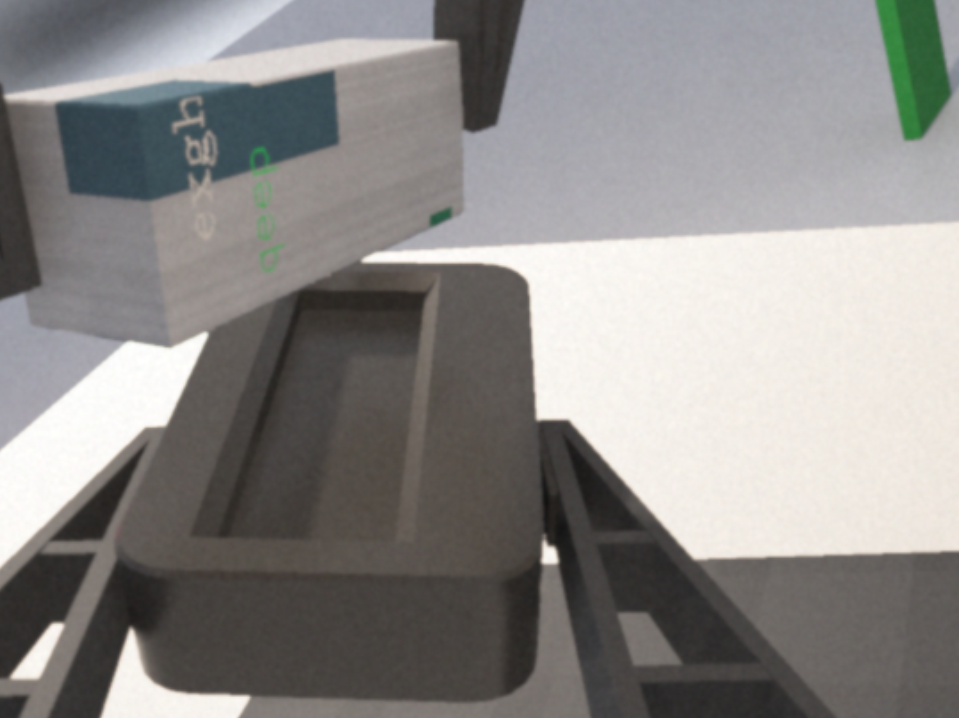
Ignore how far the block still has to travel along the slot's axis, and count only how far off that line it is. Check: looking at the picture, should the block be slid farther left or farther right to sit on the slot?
Farther right

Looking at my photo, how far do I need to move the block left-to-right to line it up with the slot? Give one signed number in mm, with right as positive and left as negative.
+6 mm

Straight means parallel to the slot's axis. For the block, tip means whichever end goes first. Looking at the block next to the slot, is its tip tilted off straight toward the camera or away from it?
Its tip is tilted off toward the camera.

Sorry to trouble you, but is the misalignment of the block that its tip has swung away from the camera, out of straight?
No

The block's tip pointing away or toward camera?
toward

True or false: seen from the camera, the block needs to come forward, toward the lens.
True

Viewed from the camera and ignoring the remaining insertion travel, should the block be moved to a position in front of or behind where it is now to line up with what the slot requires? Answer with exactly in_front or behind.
in_front
